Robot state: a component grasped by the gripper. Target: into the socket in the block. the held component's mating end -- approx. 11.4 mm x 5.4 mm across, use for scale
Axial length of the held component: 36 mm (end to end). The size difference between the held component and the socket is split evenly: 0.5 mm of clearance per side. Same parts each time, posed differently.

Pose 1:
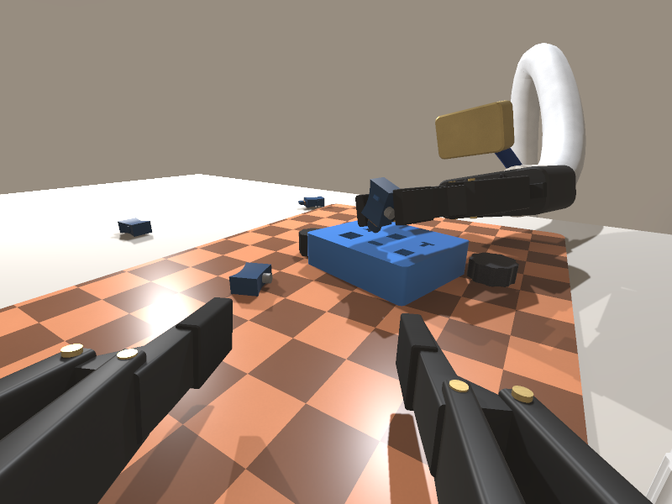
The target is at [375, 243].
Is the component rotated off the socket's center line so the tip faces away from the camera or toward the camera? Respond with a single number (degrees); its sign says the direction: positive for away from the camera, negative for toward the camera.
17

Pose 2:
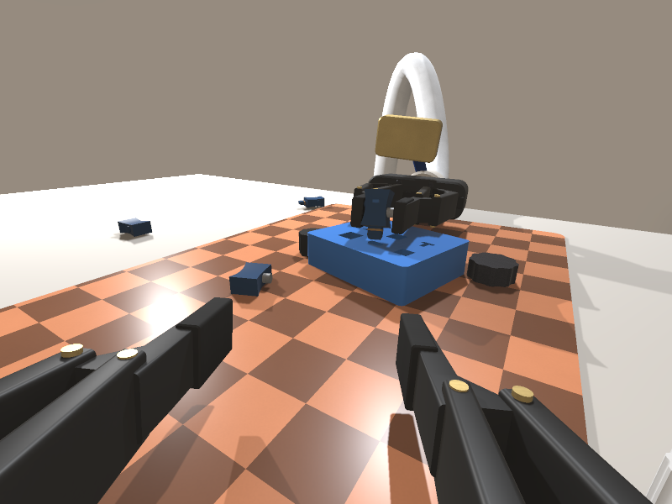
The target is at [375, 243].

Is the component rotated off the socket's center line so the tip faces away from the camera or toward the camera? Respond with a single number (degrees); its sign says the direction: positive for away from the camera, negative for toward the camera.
-21

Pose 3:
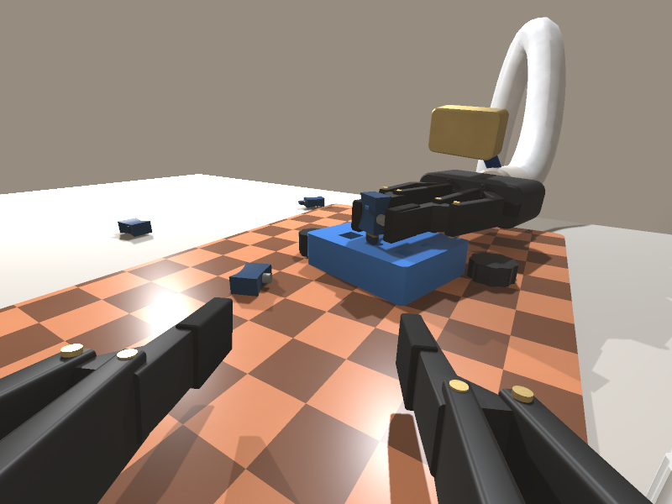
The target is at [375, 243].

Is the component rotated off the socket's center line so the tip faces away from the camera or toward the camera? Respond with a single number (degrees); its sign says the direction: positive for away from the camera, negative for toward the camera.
1

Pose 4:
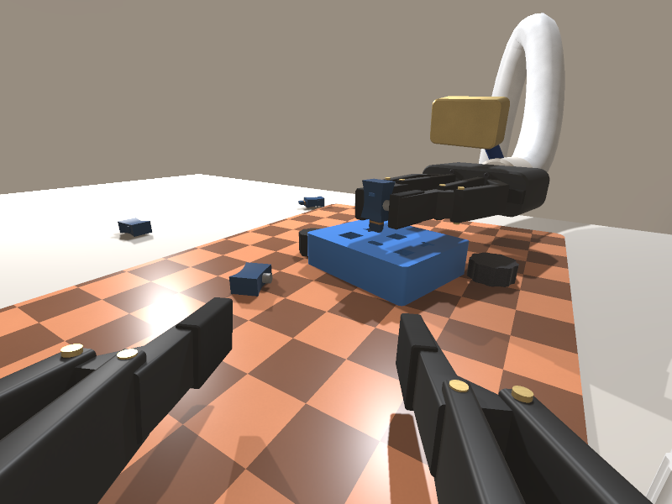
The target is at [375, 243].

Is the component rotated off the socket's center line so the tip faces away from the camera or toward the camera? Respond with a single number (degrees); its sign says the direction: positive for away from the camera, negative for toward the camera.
0

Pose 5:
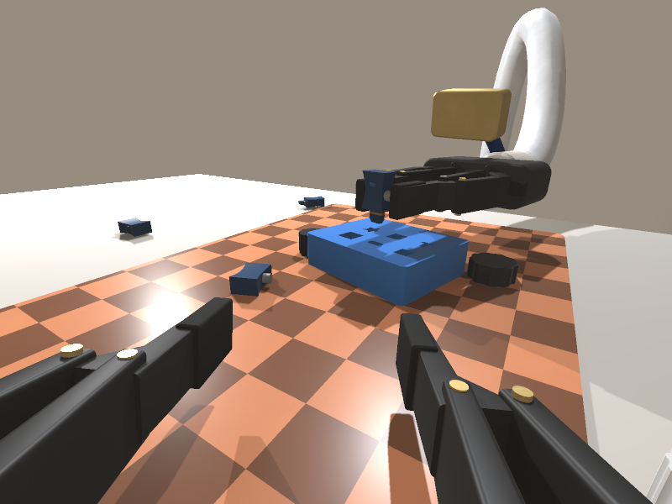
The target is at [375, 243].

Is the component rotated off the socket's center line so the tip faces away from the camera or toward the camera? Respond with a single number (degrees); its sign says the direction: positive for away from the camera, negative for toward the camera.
0

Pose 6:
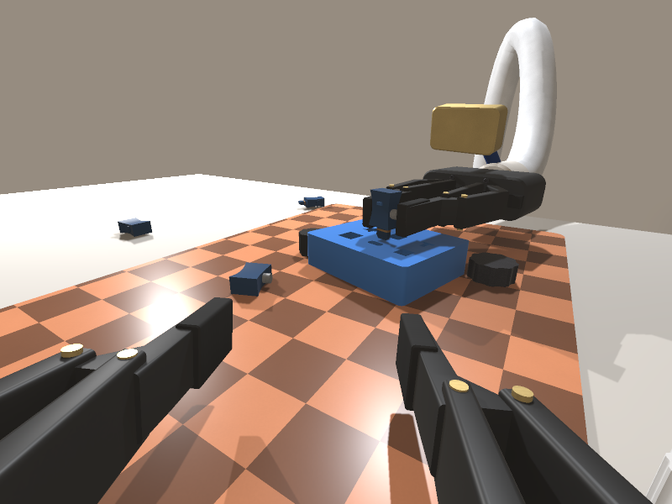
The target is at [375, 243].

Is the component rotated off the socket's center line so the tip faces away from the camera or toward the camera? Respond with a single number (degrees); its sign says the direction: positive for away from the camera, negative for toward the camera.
0
